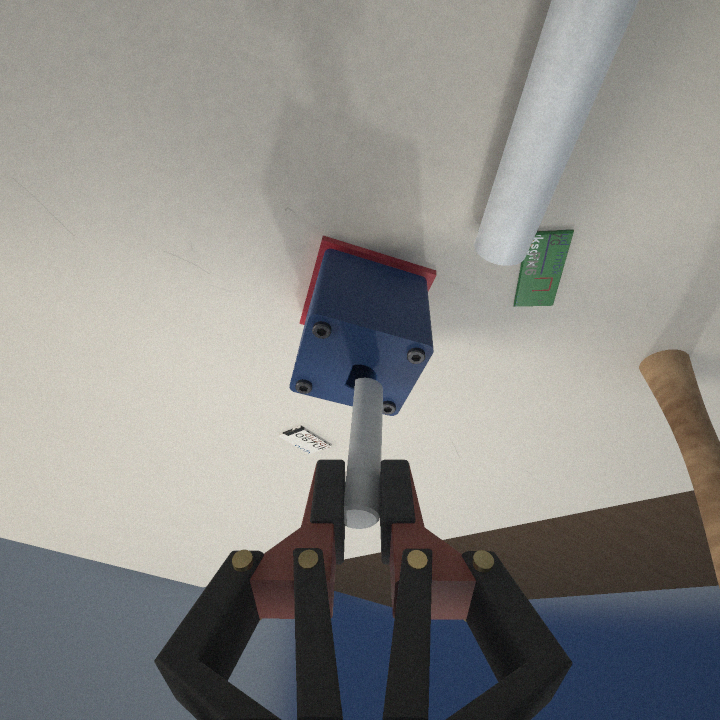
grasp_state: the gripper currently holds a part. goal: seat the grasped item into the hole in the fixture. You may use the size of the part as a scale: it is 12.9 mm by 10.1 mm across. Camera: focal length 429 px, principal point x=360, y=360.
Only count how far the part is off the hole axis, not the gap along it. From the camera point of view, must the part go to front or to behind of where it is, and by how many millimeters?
To behind, 1 mm

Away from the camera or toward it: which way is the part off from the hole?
toward

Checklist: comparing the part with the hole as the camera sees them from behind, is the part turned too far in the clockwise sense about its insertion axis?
No

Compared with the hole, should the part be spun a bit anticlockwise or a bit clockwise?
clockwise

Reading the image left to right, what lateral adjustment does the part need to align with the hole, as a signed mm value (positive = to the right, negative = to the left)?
-3 mm

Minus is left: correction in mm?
-3 mm

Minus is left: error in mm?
3 mm
